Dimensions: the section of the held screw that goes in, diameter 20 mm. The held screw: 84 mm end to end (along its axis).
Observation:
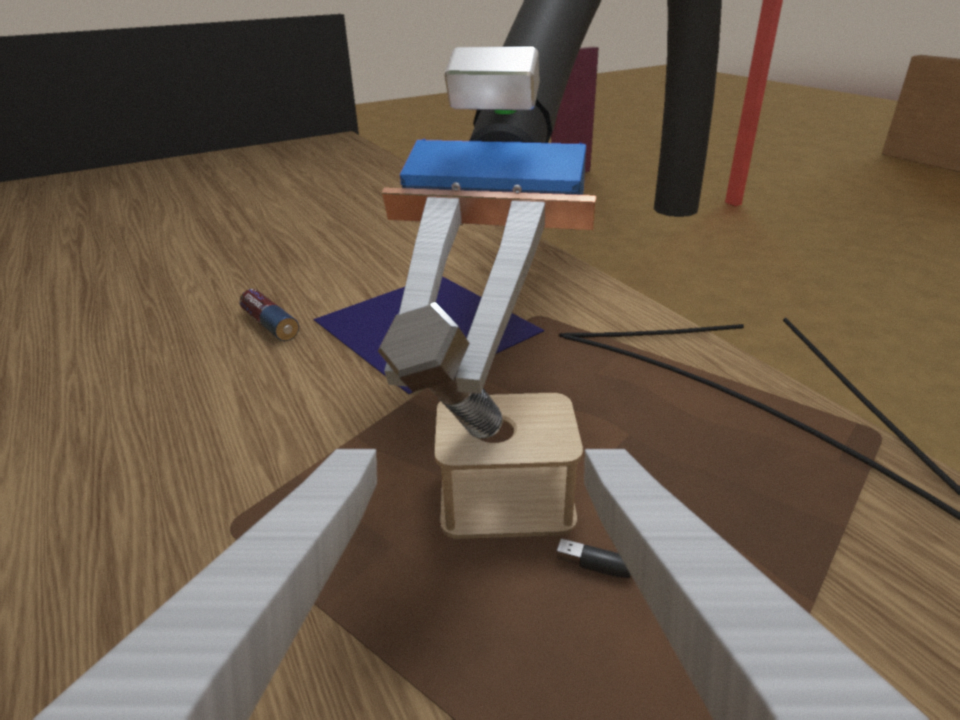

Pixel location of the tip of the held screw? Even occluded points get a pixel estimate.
[485, 421]
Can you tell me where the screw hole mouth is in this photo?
[494, 428]
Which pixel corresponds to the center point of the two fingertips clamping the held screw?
[432, 382]
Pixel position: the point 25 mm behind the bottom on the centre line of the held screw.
[467, 400]
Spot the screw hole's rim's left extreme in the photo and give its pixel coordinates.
[474, 428]
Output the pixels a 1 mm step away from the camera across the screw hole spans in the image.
1.2
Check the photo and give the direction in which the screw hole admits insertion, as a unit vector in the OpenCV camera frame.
[0.03, 0.84, 0.54]
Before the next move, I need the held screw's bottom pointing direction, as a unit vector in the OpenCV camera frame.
[0.34, 0.49, 0.80]
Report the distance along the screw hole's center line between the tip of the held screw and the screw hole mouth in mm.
7.4 mm
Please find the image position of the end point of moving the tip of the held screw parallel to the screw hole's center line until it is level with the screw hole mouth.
[485, 433]
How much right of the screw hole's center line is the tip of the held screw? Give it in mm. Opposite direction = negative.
-4.7
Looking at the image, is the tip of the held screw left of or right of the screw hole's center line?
Left
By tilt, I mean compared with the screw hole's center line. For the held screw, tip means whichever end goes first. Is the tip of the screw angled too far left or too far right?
Too far right
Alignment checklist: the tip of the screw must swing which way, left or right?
left
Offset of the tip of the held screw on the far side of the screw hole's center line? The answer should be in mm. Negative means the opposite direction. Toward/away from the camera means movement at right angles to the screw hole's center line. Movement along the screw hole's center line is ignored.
-3.9
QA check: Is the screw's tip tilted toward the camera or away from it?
The tip is tilted 26° away from the camera.
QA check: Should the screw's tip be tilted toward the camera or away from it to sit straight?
The tip should be tilted 26° toward the camera.
